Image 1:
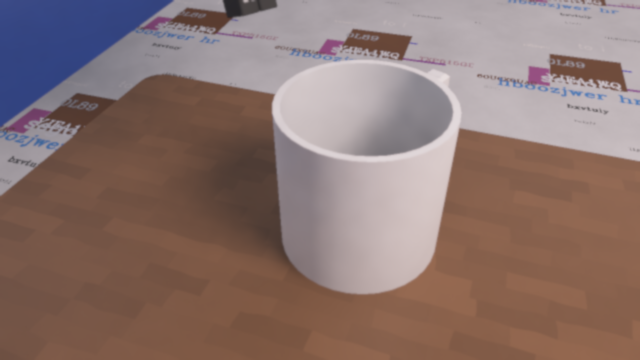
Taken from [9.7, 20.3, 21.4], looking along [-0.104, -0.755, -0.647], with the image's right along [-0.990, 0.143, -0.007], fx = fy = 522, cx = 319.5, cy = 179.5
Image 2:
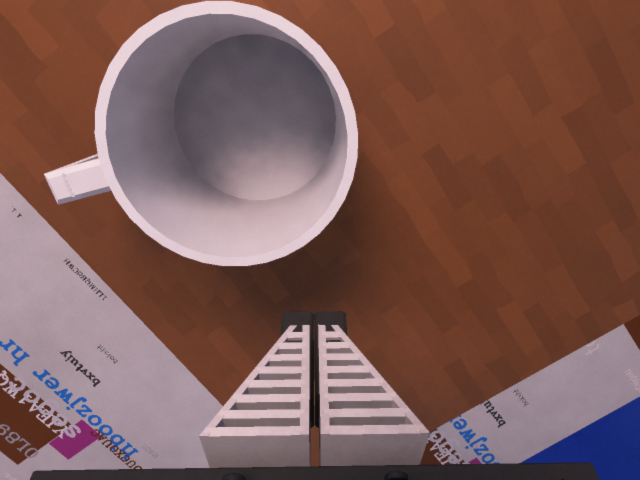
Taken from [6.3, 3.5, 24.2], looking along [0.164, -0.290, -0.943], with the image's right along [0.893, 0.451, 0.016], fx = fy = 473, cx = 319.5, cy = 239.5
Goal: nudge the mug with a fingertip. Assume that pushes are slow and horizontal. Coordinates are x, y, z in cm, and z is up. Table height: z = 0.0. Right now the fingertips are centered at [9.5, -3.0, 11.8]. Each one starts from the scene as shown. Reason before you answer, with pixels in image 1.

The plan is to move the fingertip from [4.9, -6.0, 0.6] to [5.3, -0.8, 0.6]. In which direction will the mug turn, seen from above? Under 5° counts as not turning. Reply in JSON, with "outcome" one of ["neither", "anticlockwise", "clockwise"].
Center of mass: [367, 179]
Path: [337, 156] to [346, 212]
Looking along the push, its line passes 1.0 cm right of the center of mass.
Pushing on the right turns it counterclockwise.
Answer: {"outcome": "anticlockwise"}

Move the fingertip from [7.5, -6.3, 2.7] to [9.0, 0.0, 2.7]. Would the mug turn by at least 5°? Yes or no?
Center of mass: [367, 179]
Path: [295, 131] to [280, 202]
Looking along the push, its line passes 4.5 cm right of the center of mass.
Pushing on the right turns it counterclockwise.
Answer: Yes

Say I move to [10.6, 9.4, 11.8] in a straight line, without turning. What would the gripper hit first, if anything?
Path of the gripper's tip: [252, 12] to [233, 194]
Height above the table: 11.8 cm to 11.8 cm
Nothing is in the way.
Answer: Nothing
